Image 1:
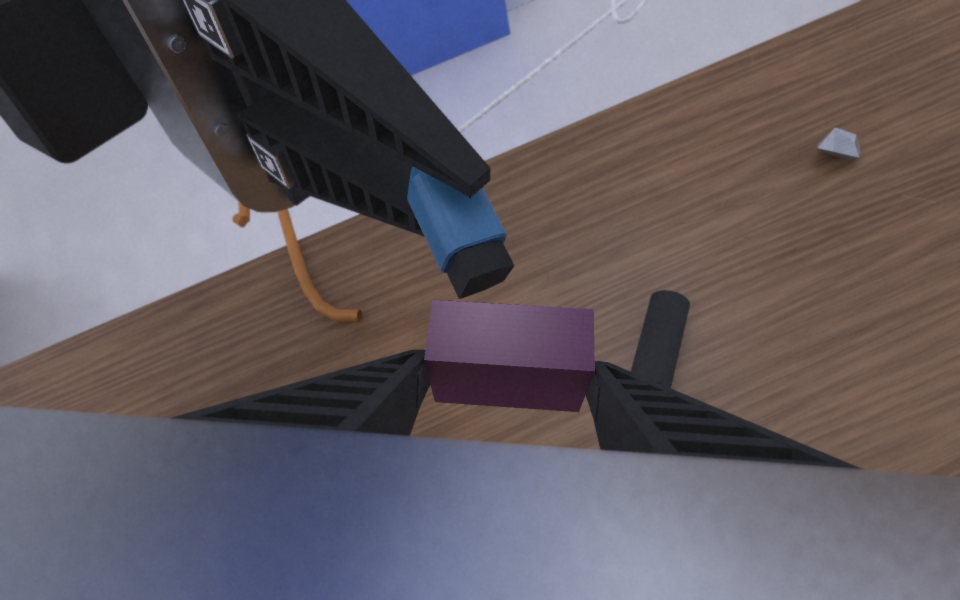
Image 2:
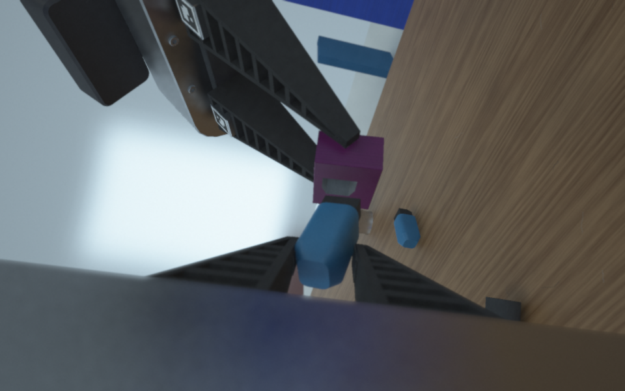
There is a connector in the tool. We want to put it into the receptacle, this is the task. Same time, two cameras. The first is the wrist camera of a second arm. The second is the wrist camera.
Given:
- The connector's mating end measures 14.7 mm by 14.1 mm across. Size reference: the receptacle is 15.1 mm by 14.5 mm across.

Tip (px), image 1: (487, 281)
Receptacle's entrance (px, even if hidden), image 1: (510, 325)
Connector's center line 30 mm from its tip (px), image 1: (443, 190)
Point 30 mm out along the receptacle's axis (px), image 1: (516, 231)
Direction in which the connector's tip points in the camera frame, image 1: [0.42, 0.88, -0.24]
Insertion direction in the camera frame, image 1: [-0.08, 0.86, -0.50]
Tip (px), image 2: (343, 211)
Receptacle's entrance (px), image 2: (338, 187)
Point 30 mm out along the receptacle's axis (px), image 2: (332, 251)
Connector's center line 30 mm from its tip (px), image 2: (321, 257)
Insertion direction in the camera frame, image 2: [0.12, -0.89, 0.45]
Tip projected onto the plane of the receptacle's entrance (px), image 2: (346, 180)
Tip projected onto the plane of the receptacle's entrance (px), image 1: (483, 329)
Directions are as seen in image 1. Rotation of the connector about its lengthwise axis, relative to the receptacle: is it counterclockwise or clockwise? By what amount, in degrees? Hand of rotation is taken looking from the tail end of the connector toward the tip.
Counterclockwise, 13.4 degrees
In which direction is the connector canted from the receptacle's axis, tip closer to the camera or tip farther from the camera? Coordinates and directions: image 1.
Farther
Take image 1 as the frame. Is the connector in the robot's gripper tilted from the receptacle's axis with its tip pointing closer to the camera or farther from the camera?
Farther
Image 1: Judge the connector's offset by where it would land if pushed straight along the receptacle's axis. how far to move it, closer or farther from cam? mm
closer, 3 mm
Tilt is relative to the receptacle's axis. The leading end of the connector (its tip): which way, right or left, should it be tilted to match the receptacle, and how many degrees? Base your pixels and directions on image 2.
Left, 12.3°
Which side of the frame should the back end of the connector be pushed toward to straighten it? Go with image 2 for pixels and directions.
Right
